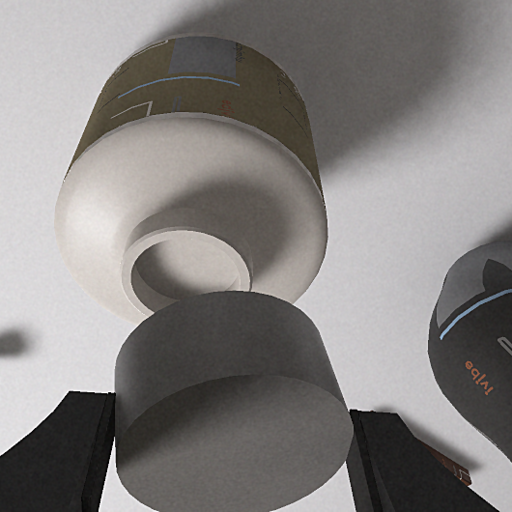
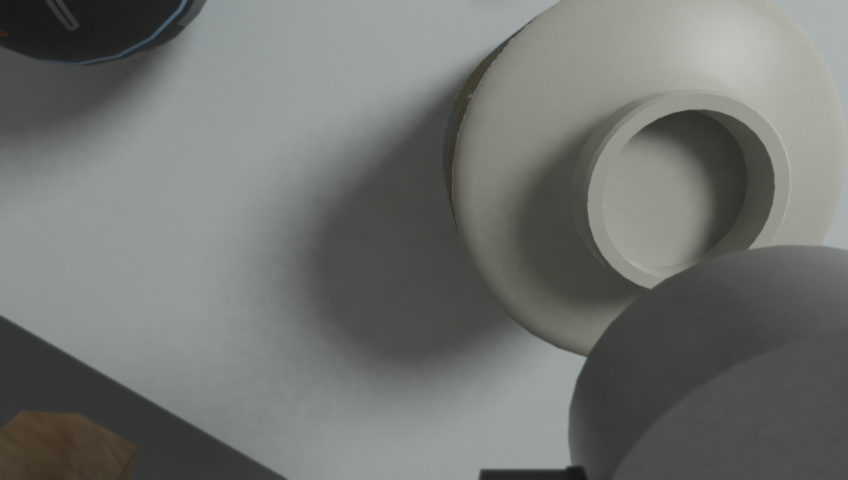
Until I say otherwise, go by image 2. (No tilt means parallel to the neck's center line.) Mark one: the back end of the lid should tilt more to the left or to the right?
right
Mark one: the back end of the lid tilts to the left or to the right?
left
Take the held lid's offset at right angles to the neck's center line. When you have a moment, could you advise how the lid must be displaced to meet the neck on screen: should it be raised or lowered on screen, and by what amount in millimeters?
Raised, 18.0 mm
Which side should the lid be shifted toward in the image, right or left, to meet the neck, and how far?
Right, 9.7 mm
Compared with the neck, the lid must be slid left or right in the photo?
Right
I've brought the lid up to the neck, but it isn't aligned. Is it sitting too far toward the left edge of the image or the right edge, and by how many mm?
The left edge, 9.7 mm
